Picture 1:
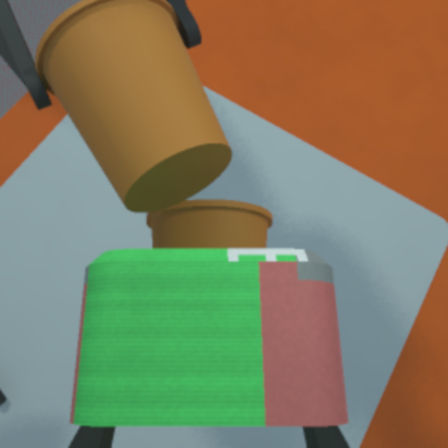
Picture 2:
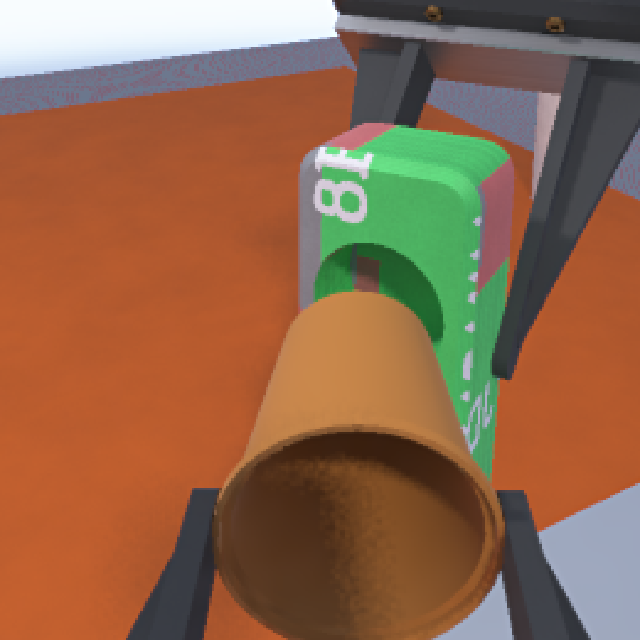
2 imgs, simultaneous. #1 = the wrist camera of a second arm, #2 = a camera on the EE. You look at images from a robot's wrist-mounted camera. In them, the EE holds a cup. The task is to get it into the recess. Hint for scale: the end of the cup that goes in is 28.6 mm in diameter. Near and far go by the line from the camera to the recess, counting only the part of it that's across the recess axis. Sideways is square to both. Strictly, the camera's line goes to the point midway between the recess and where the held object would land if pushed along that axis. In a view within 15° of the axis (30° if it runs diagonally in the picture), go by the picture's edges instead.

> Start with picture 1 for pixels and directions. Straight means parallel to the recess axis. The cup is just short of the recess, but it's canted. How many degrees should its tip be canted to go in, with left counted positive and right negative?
+27°
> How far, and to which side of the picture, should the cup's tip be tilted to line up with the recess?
27° to the left
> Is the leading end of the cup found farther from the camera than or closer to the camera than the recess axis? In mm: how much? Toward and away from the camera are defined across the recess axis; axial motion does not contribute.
Closer, 3 mm
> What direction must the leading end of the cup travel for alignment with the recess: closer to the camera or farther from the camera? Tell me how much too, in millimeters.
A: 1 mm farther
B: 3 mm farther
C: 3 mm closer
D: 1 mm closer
B
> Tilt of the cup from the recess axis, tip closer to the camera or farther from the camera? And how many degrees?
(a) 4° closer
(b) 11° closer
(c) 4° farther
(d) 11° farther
a
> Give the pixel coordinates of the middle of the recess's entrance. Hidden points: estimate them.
(209, 280)
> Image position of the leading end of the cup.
(179, 179)
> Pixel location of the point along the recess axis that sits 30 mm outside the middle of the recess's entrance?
(209, 157)
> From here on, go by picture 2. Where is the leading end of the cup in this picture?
(357, 356)
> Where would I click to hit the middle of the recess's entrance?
(376, 310)
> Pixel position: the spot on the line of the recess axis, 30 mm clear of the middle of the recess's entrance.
(305, 378)
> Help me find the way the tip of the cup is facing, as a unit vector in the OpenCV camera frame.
[0.02, -0.32, 0.95]
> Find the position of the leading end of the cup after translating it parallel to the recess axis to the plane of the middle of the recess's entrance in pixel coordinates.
(406, 305)
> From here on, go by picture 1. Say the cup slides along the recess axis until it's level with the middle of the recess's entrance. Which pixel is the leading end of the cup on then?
(177, 278)
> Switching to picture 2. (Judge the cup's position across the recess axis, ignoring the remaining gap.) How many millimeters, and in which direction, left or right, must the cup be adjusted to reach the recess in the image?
4 mm, left
